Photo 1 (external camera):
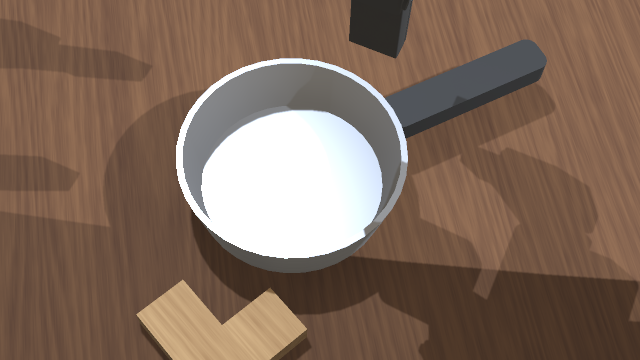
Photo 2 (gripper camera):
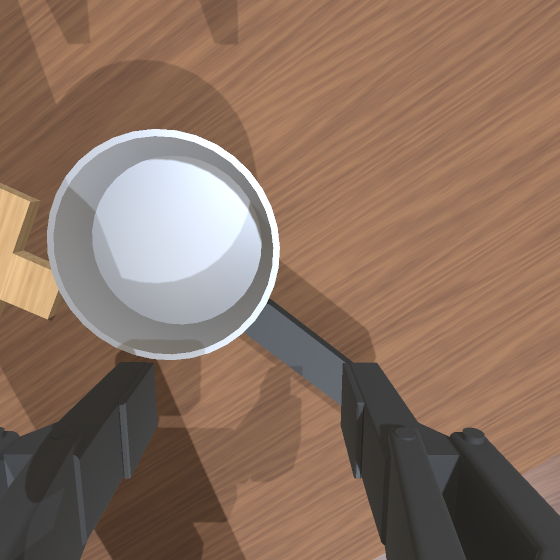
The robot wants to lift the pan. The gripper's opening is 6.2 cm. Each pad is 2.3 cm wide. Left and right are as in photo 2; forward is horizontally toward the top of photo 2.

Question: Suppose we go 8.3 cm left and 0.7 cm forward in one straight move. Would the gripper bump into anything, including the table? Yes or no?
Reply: No
